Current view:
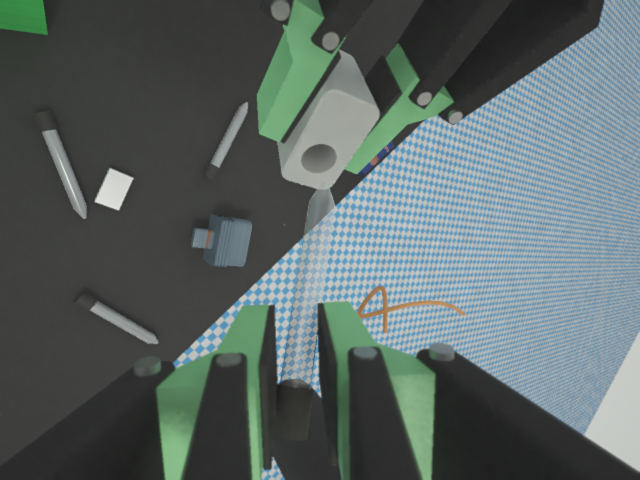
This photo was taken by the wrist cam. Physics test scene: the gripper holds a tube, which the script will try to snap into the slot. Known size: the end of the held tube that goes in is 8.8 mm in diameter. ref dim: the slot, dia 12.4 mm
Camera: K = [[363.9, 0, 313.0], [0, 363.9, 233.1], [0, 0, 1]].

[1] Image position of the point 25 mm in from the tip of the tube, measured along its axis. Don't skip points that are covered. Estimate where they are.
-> [314, 251]

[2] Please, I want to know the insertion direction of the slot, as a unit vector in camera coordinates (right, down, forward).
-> [-0.15, -0.75, 0.64]

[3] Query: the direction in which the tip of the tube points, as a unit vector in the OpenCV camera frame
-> [0.14, -0.93, 0.35]

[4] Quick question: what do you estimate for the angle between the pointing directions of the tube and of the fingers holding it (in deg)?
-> 61°

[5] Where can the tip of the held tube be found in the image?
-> [324, 183]

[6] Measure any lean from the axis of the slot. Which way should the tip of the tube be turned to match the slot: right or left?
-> Left

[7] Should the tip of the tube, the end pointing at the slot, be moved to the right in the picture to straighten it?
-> No

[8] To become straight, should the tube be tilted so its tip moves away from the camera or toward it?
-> It should be tilted so its tip moves away from the camera.

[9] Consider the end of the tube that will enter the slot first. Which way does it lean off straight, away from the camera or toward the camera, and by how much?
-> Toward the camera, 17°

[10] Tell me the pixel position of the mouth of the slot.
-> [319, 159]

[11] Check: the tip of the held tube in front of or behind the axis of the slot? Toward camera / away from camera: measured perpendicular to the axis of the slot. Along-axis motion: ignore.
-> behind

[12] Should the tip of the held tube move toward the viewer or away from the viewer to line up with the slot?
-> toward

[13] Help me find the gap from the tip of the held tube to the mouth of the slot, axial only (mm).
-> 6.4 mm

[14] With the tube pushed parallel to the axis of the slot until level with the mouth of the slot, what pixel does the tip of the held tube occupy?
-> [321, 171]
